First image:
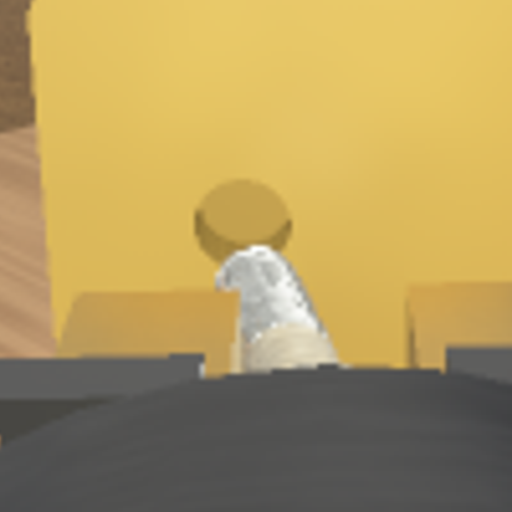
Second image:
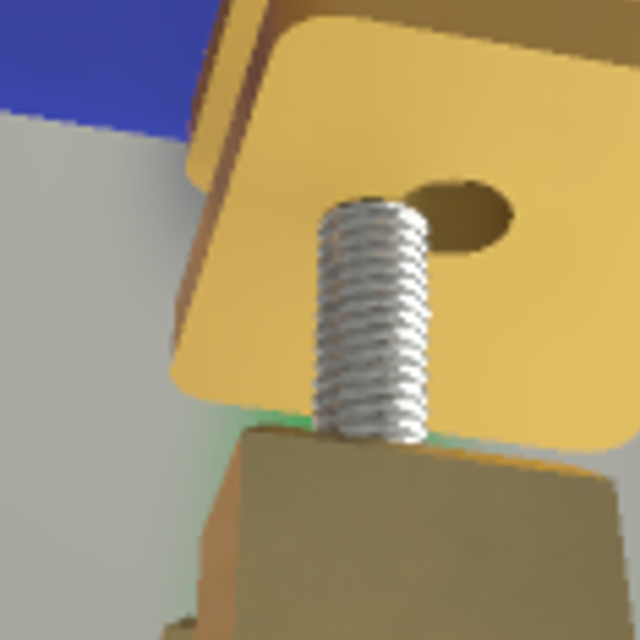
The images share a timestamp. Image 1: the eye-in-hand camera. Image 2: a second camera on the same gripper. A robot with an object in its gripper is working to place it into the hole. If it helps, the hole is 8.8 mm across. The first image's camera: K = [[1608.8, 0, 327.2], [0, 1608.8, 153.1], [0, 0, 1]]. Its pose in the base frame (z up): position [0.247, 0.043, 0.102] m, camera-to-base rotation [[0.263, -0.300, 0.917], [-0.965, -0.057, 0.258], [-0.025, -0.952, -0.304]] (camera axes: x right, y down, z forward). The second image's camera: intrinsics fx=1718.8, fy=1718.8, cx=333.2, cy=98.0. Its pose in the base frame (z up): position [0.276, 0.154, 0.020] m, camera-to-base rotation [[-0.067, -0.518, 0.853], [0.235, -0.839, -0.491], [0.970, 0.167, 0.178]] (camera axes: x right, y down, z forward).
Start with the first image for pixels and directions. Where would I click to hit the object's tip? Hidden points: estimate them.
(255, 286)
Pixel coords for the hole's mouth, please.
(242, 225)
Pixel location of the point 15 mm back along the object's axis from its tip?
(282, 351)
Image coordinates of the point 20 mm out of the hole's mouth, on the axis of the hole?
(233, 313)
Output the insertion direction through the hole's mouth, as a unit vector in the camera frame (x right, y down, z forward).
[-0.01, -0.30, 0.95]
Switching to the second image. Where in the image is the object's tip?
(373, 222)
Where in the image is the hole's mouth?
(452, 218)
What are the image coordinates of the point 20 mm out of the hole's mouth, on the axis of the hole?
(467, 459)
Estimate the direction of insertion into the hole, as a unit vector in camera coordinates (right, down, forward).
[0.00, -0.73, 0.68]
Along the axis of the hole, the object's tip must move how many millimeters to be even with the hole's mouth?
1 mm
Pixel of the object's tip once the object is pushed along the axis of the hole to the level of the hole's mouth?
(373, 214)
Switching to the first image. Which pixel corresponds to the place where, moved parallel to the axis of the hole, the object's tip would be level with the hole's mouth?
(255, 283)
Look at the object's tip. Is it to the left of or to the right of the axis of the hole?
Right
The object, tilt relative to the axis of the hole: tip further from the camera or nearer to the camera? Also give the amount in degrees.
Further, 2 deg
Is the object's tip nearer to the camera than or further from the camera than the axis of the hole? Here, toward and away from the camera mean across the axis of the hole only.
Further
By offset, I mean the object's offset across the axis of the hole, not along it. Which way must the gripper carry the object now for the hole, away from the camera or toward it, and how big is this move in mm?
Toward the camera, 6 mm.
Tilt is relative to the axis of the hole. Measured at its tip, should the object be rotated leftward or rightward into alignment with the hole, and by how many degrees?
Rightward, 10°
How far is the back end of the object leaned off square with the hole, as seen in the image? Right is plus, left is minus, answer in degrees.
10°
